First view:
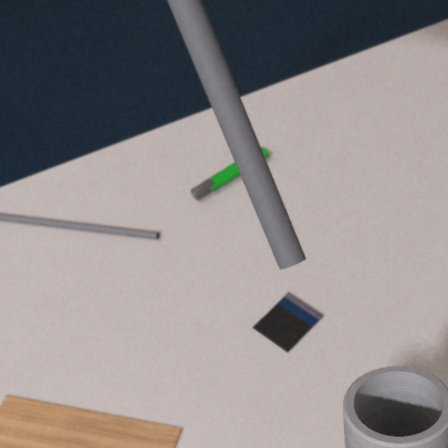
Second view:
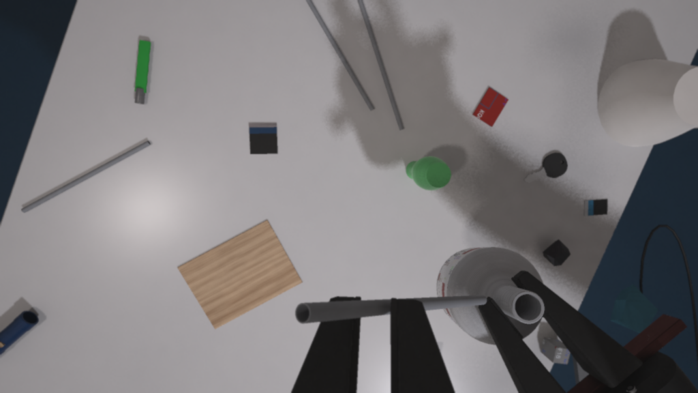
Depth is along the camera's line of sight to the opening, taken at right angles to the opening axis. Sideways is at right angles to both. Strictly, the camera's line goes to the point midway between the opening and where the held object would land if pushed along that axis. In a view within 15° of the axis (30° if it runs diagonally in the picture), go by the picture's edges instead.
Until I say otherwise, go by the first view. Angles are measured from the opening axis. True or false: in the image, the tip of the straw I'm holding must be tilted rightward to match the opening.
False
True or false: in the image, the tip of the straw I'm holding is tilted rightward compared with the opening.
True
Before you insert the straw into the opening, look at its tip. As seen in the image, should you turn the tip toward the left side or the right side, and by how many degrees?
The left side, 18 degrees
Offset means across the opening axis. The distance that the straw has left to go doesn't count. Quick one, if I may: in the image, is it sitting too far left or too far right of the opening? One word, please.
left
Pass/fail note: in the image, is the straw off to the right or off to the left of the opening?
Off to the left
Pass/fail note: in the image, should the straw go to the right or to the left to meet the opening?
To the right
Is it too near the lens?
No
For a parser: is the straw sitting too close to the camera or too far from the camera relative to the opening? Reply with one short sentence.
It is too far from the camera.
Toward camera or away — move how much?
20.7 mm toward the camera.
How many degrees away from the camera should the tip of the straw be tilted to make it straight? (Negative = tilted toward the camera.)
25°
